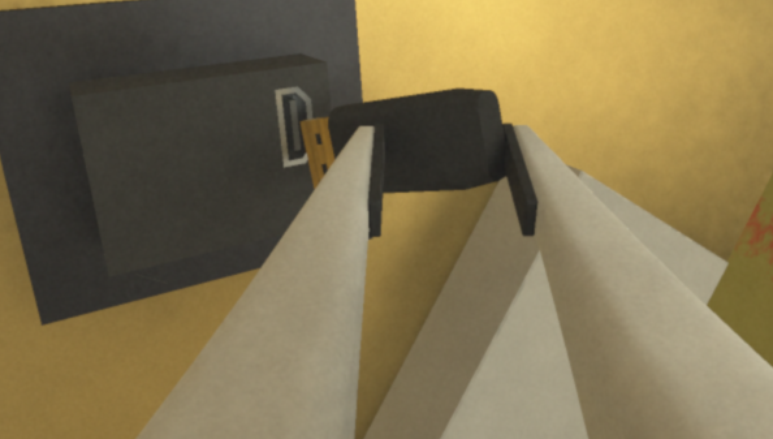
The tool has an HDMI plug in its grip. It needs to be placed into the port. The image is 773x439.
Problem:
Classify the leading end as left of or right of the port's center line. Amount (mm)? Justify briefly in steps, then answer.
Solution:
Leading end at (313, 153), port at (296, 126)
Gap along the axis ≈ 9.9 mm
Pushed straight in, it lands at (297, 142)
Its miss has a component of 0.7 px right
Scale that way ≈ 4.43 px/mm
Offset = 0.7 / 4.43 = 0.2 mm
Final answer: right, 0.2 mm

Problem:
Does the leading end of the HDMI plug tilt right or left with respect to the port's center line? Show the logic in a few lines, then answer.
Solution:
Leading end at (313, 153)
30 mm back along its center line: (436, 141)
If it were straight, that would be at (376, 196)
The difference has a component of 72.3 px right
At about 5.17 px/mm, that's 72.3 / 5.17 = 14.0 mm
Its tail end leans asin(14.0 / 30) = 28° that way, so its leading end points left
Final answer: left

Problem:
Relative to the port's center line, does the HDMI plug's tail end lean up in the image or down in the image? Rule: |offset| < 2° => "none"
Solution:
up

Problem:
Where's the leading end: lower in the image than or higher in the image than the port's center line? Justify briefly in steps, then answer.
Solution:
Leading end at (313, 153), port at (296, 126)
Gap along the axis ≈ 9.9 mm
Pushed straight in, it lands at (297, 142)
Its miss has a component of 16.2 px down in the image
Scale that way ≈ 4.48 px/mm
Offset = 16.2 / 4.48 = 3.6 mm
Final answer: lower

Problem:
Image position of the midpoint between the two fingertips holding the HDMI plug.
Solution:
(442, 138)

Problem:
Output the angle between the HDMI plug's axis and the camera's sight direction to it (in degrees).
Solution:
47°
